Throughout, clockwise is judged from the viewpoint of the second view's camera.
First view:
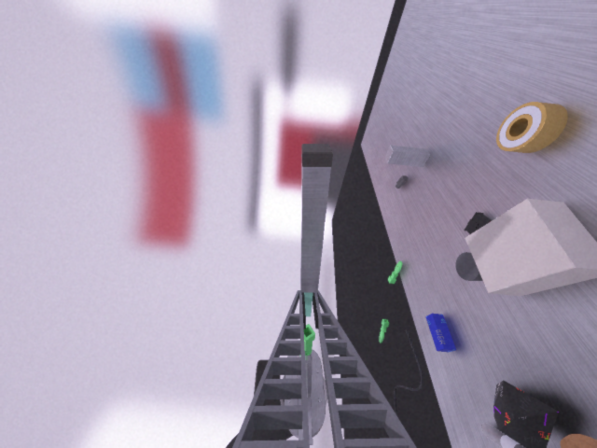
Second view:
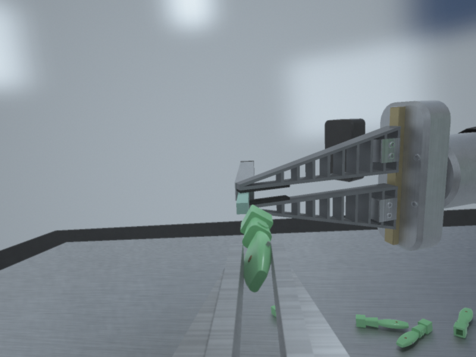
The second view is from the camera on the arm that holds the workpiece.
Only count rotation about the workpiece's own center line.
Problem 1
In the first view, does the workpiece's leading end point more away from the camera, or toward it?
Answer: toward

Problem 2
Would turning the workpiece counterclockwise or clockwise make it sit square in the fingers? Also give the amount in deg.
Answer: 31° counterclockwise
